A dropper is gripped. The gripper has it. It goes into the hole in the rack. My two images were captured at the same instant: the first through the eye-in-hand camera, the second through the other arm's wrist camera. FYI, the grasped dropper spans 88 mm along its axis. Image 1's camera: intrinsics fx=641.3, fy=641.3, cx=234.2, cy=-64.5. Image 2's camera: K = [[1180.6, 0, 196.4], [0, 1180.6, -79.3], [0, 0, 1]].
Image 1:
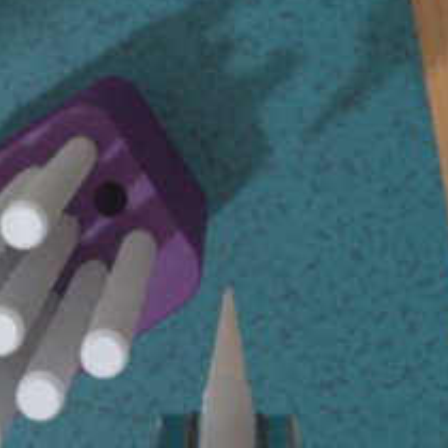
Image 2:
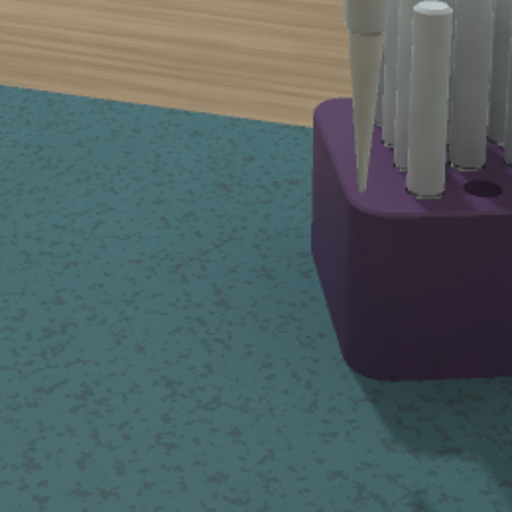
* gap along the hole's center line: 0.88 cm
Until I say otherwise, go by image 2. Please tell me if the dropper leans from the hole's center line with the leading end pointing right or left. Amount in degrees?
0°
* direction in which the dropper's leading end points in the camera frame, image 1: [0.00, 0.04, 1.00]
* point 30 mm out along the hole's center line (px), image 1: x=84, y=248
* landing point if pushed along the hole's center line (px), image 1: x=228, y=274
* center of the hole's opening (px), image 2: x=482, y=188
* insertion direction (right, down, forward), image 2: [0.01, 0.97, 0.23]
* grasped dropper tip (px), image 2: x=361, y=190
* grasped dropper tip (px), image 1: x=228, y=291
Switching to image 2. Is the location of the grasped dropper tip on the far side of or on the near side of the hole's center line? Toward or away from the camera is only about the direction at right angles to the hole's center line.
near side
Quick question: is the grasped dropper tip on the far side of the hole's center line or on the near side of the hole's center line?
near side
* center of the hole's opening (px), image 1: x=110, y=199
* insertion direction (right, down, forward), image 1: [0.00, 0.04, 1.00]
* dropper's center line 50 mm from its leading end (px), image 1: x=227, y=433
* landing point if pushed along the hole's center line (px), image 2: x=360, y=223
